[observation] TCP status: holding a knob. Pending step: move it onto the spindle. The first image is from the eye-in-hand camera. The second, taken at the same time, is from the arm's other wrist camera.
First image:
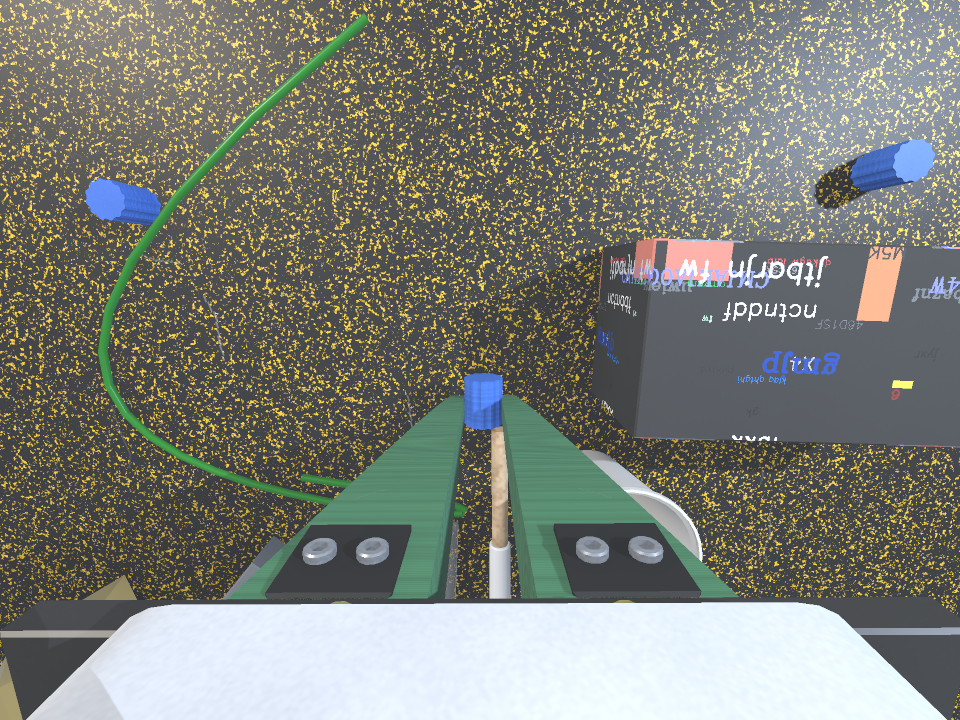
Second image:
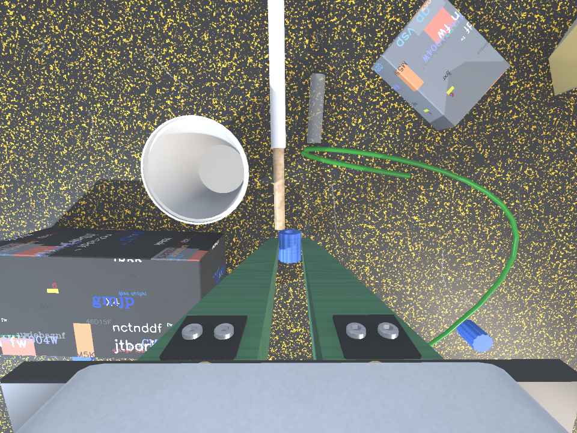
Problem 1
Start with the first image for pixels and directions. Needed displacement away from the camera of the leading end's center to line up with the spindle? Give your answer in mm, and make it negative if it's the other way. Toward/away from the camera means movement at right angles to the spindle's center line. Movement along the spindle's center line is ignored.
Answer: -1
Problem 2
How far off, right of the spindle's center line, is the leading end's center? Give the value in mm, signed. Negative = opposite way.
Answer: -7
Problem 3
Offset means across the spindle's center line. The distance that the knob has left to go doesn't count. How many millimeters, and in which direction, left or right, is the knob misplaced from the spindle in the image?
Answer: 7 mm, left
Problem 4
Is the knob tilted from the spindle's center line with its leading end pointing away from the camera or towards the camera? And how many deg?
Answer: 0°
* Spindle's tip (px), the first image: [499, 429]
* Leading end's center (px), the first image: [483, 423]
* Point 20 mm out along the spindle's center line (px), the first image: [499, 380]
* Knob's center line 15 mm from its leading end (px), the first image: [483, 386]
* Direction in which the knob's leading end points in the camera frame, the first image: [0.00, 0.98, 0.19]
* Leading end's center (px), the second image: [289, 231]
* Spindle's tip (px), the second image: [279, 228]
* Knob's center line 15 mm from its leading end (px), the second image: [289, 253]
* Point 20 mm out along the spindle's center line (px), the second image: [280, 258]
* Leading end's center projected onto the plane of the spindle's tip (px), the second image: [289, 228]
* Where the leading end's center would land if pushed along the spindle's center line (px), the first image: [483, 428]
